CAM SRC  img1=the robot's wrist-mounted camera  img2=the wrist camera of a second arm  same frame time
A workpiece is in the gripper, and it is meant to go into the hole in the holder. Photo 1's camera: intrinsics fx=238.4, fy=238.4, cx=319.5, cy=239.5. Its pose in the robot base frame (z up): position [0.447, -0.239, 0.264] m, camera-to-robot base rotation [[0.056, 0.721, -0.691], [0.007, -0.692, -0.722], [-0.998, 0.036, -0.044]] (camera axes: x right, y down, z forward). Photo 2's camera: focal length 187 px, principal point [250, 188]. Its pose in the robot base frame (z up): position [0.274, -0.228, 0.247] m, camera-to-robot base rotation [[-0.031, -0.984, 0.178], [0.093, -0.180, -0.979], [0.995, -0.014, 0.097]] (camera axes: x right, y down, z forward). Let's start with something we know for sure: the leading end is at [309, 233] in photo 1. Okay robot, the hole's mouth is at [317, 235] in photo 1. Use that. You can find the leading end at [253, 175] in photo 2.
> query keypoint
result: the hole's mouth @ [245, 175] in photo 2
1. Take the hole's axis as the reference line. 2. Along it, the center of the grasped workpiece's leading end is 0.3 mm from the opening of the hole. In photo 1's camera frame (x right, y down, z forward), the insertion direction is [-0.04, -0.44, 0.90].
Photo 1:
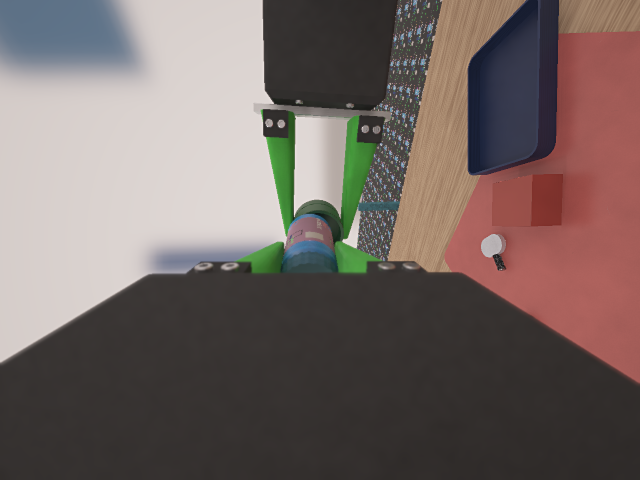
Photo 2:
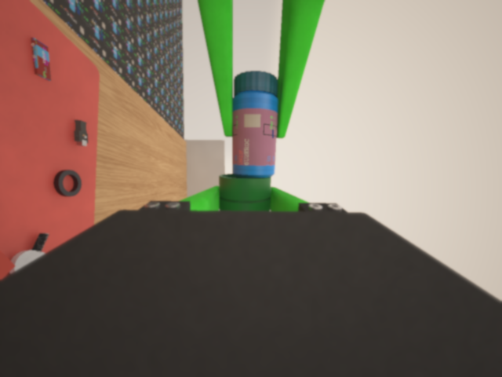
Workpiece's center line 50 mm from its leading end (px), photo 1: [309, 267]
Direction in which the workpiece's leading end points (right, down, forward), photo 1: [-0.04, -0.44, 0.90]
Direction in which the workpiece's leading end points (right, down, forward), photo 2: [-0.02, 0.99, 0.16]
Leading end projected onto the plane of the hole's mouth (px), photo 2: [253, 176]
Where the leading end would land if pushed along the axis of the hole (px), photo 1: [309, 233]
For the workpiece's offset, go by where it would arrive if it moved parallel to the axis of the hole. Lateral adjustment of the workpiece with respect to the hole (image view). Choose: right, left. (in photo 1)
Right
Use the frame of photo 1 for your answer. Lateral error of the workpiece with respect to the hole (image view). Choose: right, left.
Left
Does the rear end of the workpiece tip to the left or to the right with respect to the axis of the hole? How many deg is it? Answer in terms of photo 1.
Left, 0.1°
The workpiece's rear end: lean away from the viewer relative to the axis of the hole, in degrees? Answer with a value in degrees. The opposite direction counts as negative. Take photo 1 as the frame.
0.5
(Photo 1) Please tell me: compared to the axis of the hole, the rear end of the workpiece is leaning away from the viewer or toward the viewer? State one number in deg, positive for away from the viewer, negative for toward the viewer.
0.5
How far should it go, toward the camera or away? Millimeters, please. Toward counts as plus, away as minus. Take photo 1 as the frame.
-2 mm
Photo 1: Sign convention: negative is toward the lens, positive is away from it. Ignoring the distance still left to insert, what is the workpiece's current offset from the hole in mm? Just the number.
-2
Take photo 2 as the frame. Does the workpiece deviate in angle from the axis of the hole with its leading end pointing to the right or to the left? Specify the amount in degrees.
Left, 0.1°
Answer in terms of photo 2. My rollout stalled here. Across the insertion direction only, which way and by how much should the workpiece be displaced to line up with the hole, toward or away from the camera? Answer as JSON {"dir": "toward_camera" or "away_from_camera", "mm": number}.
{"dir": "away_from_camera", "mm": 1}
